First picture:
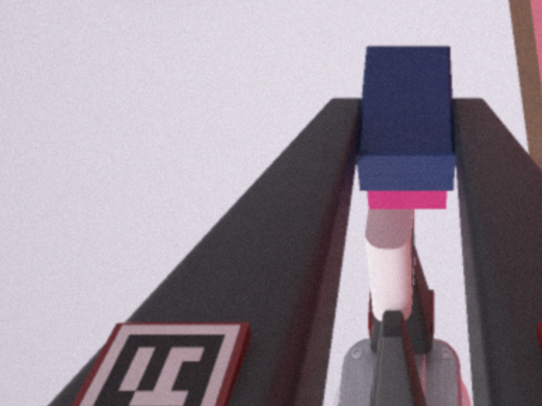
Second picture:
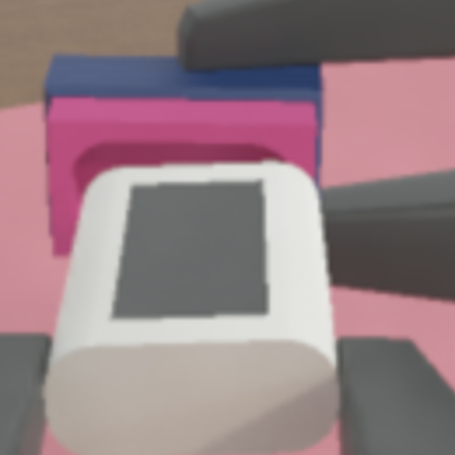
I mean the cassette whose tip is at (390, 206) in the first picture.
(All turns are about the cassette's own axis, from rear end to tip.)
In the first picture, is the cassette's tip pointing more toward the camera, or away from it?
toward
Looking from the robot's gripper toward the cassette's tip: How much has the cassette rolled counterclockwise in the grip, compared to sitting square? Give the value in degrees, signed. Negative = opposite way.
+3
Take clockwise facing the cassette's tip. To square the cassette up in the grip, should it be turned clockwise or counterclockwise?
counterclockwise
